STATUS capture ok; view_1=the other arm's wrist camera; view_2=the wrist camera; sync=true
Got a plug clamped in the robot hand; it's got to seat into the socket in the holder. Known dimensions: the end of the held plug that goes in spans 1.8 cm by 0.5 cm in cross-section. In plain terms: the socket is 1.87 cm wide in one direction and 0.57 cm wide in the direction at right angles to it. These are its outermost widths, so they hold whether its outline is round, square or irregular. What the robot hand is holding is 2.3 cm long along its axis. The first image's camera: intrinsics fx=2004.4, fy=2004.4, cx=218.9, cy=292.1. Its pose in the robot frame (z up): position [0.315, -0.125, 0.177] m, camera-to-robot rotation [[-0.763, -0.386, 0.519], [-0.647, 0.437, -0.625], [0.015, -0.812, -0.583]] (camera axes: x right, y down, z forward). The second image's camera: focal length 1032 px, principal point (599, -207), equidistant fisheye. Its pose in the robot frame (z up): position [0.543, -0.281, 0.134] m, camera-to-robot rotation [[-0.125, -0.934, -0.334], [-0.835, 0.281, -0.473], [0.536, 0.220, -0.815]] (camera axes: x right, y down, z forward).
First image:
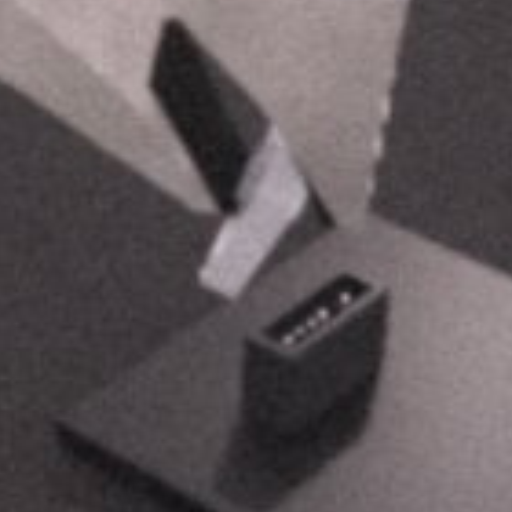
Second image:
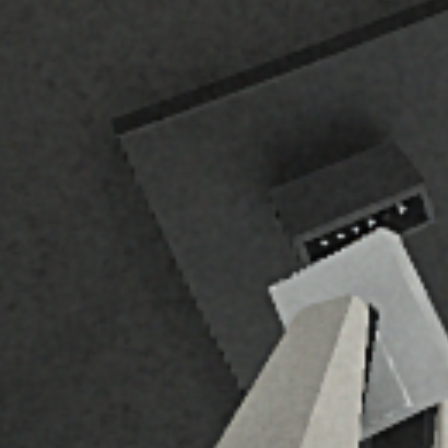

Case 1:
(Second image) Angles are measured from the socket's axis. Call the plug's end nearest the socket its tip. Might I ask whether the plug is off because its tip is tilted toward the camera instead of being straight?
Yes
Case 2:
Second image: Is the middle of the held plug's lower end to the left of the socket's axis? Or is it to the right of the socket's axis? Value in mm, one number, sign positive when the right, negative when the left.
-6
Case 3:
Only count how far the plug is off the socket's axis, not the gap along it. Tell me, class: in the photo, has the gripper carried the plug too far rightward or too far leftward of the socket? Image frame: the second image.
It has carried it too far leftward.
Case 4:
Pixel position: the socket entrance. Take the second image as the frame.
(367, 232)
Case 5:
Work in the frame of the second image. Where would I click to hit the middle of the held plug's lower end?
(332, 260)
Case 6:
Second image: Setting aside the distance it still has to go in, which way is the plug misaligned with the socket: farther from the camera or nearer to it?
Nearer
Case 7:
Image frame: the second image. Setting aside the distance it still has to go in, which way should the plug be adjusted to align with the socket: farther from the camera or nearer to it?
Farther
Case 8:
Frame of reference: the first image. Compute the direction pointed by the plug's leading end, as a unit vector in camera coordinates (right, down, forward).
[-0.34, 0.49, 0.80]
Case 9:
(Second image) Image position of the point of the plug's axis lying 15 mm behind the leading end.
(378, 362)
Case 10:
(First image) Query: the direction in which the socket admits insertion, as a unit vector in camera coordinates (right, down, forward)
[-0.02, 0.81, 0.58]
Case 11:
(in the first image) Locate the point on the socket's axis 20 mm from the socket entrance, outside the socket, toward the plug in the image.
(324, 183)
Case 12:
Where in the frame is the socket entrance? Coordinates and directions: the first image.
(318, 309)
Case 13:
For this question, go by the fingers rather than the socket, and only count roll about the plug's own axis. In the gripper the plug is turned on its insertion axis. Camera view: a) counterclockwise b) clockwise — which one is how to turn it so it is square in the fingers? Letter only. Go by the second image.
a
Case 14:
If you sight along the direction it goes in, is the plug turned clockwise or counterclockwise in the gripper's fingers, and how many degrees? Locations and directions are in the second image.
Clockwise, 3 degrees
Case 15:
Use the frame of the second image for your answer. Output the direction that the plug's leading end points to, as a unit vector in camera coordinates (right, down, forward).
[-0.48, -0.66, 0.58]
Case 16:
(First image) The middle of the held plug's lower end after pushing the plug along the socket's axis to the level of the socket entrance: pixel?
(236, 311)
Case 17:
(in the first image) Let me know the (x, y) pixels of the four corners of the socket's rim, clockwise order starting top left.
(257, 332), (343, 271), (376, 287), (291, 349)
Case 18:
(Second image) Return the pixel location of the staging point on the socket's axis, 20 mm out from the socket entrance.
(424, 315)
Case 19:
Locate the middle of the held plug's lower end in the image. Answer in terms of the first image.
(238, 240)
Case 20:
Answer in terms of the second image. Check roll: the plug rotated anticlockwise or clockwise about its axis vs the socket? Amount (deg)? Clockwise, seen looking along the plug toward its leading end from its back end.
24° anticlockwise
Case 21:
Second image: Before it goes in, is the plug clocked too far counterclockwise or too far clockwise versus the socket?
counterclockwise
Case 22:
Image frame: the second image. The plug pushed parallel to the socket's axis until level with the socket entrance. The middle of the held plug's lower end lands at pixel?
(304, 212)
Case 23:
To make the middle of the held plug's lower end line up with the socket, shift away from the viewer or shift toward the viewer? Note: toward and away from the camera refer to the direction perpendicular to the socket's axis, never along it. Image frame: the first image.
Away
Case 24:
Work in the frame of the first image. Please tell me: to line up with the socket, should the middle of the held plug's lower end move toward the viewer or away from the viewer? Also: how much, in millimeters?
1 mm away
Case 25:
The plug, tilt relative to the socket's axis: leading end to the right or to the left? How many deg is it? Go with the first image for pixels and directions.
20° left
